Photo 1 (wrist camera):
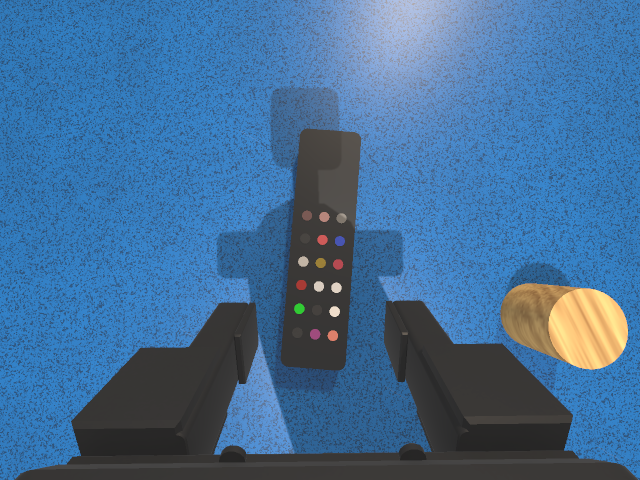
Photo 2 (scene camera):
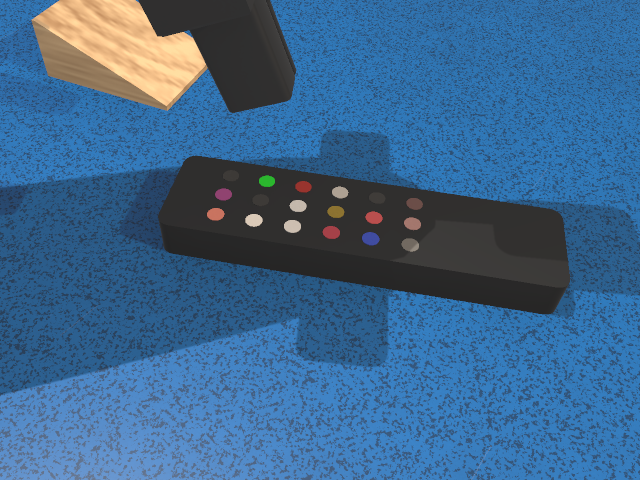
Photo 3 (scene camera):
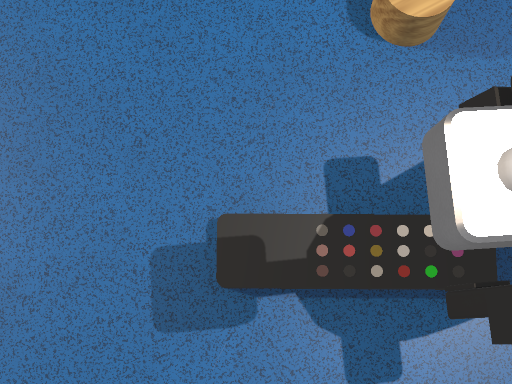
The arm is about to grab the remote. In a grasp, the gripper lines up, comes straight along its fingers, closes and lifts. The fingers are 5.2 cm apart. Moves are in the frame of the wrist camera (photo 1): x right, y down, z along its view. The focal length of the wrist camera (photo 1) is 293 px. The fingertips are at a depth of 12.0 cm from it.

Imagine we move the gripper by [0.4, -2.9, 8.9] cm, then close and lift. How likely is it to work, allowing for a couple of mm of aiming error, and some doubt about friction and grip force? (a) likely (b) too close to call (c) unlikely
b

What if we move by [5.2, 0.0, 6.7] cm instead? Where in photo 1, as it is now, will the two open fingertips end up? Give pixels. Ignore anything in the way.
[361, 293] and [442, 292]

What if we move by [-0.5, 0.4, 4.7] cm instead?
[266, 307] and [358, 306]

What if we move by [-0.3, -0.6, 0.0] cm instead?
[251, 308] and [378, 307]
